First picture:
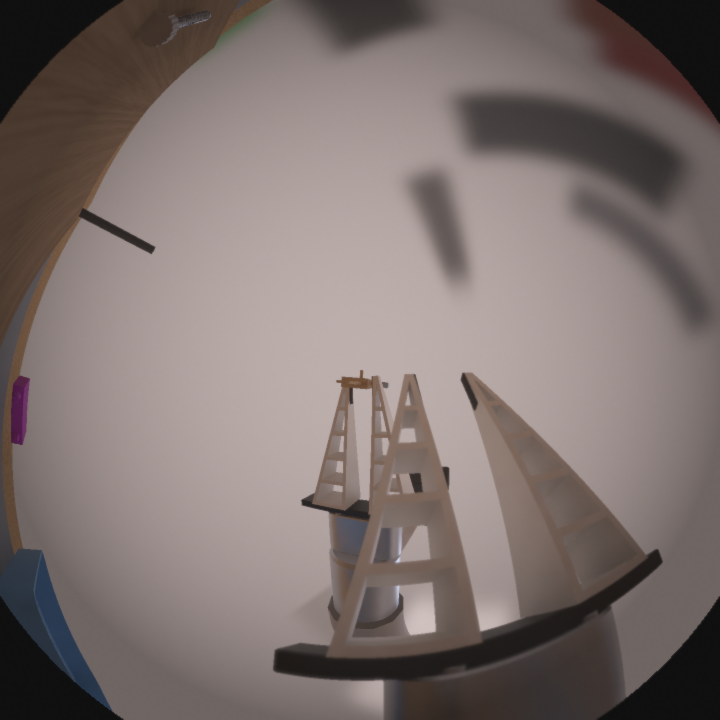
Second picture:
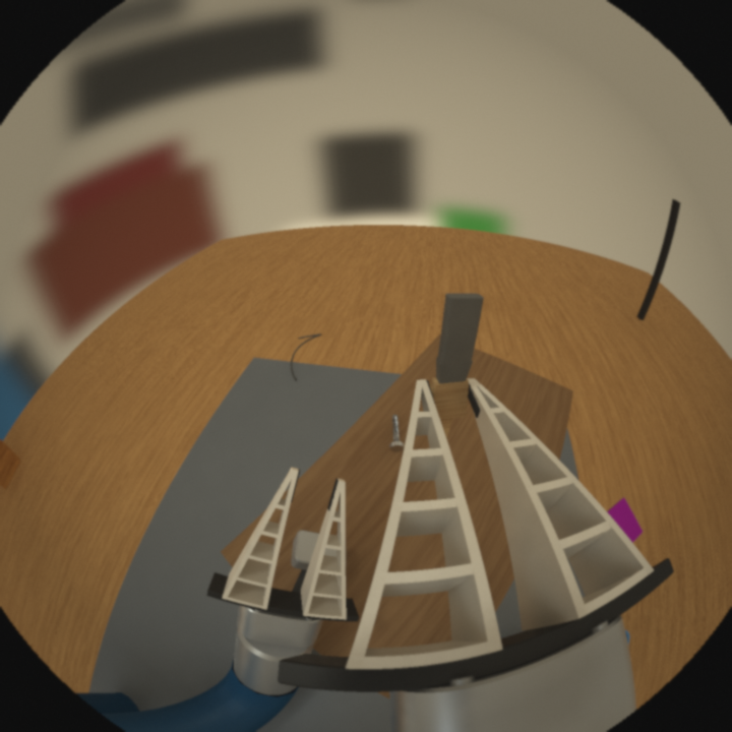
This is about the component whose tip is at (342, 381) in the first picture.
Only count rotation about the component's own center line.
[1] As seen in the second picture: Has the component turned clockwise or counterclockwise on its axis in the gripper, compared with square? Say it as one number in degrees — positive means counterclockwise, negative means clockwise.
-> 6
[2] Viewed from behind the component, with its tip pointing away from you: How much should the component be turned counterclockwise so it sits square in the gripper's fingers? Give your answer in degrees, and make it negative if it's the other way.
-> -6
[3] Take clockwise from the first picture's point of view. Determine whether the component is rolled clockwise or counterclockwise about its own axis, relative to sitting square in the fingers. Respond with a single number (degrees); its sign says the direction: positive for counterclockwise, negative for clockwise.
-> -6
